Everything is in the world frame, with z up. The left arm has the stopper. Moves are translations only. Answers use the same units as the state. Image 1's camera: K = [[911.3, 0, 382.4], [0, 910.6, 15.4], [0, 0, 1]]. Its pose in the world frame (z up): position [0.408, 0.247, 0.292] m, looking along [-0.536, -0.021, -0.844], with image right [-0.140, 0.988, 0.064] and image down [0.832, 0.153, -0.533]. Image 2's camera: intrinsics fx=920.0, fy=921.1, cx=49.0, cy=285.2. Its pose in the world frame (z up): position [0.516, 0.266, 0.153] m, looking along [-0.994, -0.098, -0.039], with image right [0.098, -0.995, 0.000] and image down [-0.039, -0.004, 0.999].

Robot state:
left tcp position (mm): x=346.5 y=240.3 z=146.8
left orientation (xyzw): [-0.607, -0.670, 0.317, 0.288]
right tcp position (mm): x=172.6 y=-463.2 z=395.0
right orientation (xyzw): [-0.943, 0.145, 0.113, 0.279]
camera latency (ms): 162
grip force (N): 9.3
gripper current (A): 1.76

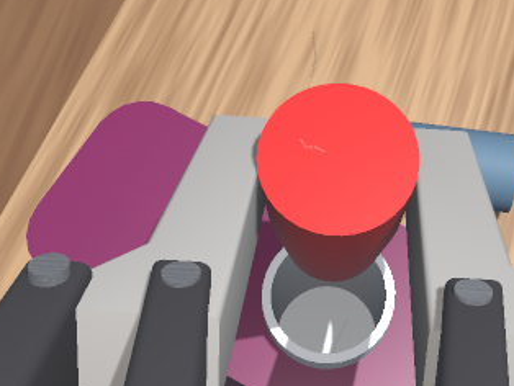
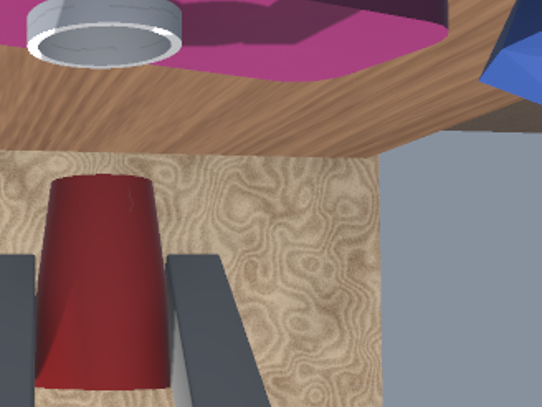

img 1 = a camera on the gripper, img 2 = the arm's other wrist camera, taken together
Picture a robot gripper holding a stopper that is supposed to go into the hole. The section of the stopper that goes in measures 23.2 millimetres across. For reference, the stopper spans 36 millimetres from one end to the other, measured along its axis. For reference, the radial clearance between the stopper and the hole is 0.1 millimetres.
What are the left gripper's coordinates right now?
x=346.5 y=240.3 z=146.8

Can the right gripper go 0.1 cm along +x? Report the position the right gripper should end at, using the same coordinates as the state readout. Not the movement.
x=173.6 y=-463.2 z=395.0
